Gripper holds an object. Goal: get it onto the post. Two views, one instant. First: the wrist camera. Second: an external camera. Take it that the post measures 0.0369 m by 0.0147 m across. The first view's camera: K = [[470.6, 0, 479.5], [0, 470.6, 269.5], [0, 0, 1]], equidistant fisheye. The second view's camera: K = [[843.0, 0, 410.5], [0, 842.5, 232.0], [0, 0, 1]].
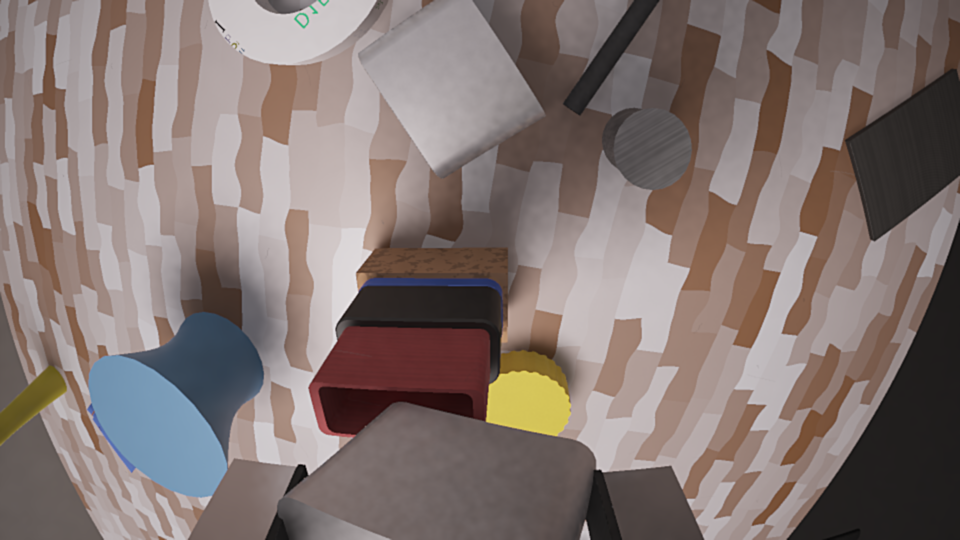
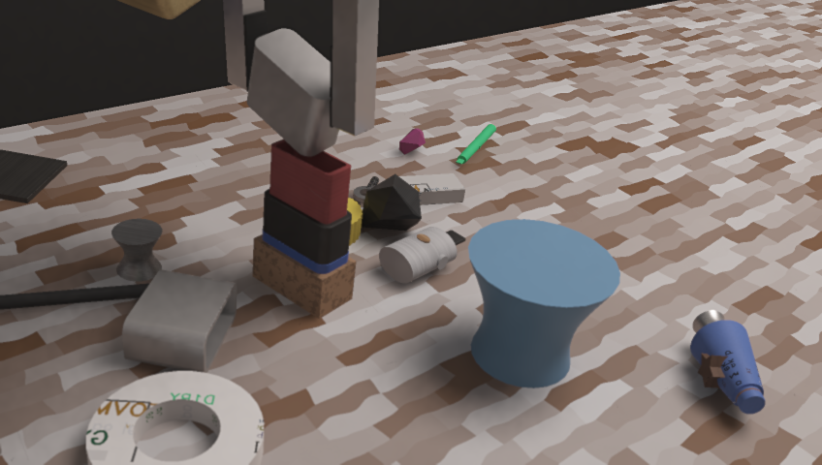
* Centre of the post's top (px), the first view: x=395, y=415
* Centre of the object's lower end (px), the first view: x=483, y=465
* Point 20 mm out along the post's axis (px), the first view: x=371, y=485
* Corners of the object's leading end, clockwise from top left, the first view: x=384, y=395, x=601, y=443, x=584, y=527, x=390, y=477
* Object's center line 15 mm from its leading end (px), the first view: x=452, y=512
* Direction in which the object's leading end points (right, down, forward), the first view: [0.36, -0.21, 0.91]
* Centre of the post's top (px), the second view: x=310, y=155
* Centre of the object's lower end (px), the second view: x=291, y=120
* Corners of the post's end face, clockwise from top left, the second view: x=269, y=144, x=293, y=135, x=353, y=165, x=330, y=176
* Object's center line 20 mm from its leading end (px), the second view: x=298, y=87
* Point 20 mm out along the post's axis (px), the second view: x=313, y=113
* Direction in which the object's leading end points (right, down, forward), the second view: [-0.25, 0.62, 0.74]
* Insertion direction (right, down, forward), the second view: [-0.12, 0.84, 0.53]
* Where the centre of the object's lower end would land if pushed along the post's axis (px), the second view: x=290, y=136
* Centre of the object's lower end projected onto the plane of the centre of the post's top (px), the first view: x=485, y=439

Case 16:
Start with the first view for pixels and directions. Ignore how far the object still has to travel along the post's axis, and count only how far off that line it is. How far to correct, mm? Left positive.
19.3 mm

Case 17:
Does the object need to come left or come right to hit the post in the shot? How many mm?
Left, 19.3 mm

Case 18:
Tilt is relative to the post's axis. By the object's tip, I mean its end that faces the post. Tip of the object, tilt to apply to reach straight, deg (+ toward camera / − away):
5°

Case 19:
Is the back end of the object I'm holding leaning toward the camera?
Yes.

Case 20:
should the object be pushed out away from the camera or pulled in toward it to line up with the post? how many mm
pulled in toward the camera, 1.6 mm

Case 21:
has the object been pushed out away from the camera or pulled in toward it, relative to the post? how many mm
pushed out away from the camera, 1.6 mm

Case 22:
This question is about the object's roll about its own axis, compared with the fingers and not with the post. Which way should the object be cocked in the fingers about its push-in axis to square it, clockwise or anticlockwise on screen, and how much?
anticlockwise, 2°

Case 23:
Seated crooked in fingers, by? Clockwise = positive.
+2°

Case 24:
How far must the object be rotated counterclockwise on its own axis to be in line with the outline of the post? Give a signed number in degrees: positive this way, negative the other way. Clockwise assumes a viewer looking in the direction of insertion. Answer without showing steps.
1

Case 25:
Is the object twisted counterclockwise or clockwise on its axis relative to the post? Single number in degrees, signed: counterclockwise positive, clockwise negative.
-1

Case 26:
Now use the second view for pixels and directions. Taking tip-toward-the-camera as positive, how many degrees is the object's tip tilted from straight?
-18 degrees

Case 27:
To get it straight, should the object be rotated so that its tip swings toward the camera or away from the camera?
Toward the camera

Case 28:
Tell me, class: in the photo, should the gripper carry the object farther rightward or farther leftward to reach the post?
It should carry it farther rightward.
